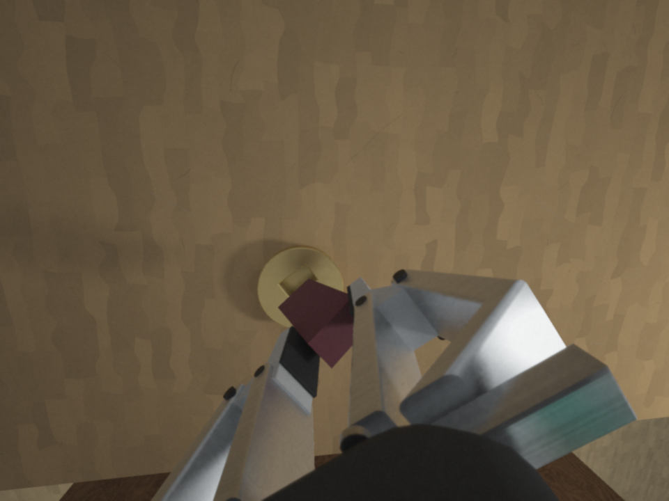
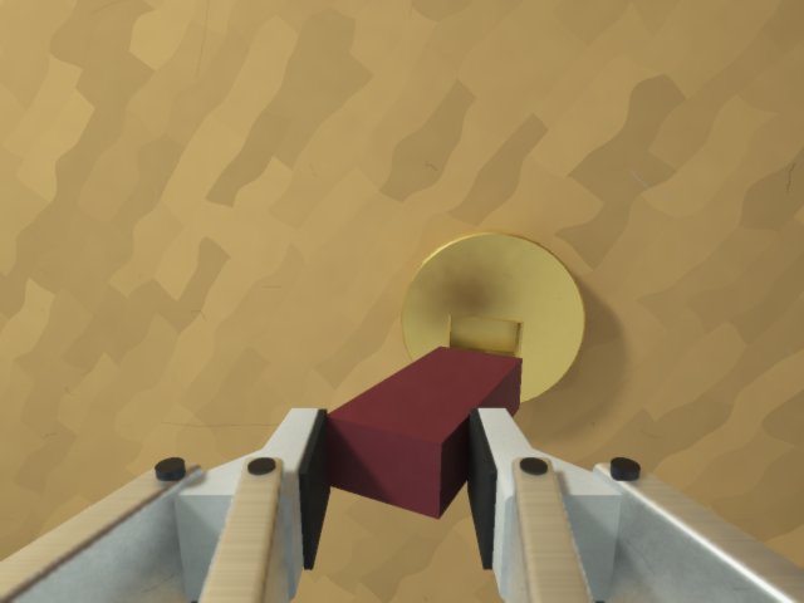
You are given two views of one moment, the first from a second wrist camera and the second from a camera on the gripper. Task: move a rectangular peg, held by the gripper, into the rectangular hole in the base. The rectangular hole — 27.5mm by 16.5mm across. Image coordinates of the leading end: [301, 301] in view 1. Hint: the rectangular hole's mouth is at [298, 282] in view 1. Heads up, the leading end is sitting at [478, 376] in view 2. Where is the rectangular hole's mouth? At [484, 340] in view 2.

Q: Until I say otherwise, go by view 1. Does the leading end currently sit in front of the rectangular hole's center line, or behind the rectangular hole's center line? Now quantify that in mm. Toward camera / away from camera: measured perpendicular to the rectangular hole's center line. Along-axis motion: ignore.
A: in front, 0.5 mm

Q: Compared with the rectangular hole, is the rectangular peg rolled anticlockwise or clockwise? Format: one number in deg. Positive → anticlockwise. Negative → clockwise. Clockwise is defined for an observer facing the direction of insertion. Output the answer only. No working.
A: +3

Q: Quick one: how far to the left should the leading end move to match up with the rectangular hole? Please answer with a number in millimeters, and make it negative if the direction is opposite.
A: +2.7

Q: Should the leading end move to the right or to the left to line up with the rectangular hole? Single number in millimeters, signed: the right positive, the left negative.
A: -2.7

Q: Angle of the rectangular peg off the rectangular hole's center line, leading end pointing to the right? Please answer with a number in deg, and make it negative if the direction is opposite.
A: -16

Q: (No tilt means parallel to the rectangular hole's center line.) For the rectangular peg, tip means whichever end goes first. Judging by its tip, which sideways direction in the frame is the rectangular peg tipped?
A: Left

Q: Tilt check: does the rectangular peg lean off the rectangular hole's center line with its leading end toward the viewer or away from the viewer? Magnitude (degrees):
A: away, 10°

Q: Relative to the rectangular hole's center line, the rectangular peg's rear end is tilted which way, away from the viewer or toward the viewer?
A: toward

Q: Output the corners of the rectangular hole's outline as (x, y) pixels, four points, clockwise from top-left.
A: [278, 284], [305, 264], [317, 280], [290, 299]

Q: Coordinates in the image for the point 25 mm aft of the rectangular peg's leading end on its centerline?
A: [313, 309]

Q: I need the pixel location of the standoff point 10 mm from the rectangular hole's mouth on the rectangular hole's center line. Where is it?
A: [297, 285]

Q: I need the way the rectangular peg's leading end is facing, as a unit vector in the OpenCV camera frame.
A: [-0.40, -0.01, 0.92]

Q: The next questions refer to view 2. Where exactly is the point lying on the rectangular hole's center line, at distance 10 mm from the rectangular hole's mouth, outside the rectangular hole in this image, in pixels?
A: [484, 348]

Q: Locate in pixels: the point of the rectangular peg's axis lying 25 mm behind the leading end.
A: [449, 402]

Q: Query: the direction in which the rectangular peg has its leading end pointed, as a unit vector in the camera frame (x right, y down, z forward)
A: [0.45, -0.15, 0.88]

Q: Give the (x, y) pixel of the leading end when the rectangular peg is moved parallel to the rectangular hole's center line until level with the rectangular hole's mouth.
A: [478, 336]

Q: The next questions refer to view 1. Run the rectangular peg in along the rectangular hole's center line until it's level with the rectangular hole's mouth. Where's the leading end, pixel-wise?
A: [301, 281]

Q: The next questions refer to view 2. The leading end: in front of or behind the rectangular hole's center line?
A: in front

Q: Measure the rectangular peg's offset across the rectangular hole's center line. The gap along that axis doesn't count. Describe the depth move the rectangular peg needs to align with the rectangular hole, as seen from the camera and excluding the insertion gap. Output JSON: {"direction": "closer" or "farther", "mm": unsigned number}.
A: {"direction": "farther", "mm": 1.5}
